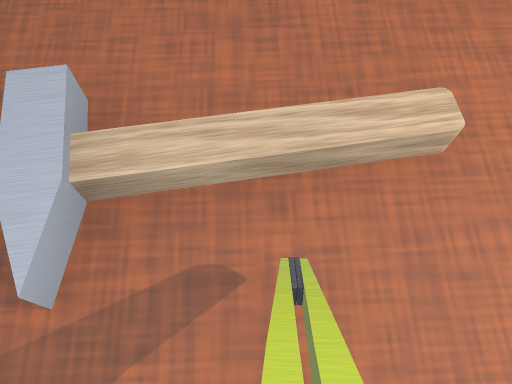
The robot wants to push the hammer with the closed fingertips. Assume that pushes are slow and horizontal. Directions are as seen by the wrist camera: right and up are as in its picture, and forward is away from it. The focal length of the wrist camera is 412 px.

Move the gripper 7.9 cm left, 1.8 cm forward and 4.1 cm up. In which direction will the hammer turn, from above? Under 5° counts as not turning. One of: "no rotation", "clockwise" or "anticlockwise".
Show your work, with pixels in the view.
The push goes from [293, 265] to [93, 154].
In the view, it goes mostly left.
The center of mass is at [68, 159].
The push's line passes above the center of mass.
Pushing left, above the center of mass, turns it counterclockwise.
Answer: anticlockwise

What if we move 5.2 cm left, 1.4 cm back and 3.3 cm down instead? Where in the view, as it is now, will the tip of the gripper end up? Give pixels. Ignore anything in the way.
[136, 375]

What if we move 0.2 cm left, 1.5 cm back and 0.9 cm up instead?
[291, 246]

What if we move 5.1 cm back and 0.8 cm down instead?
[312, 338]
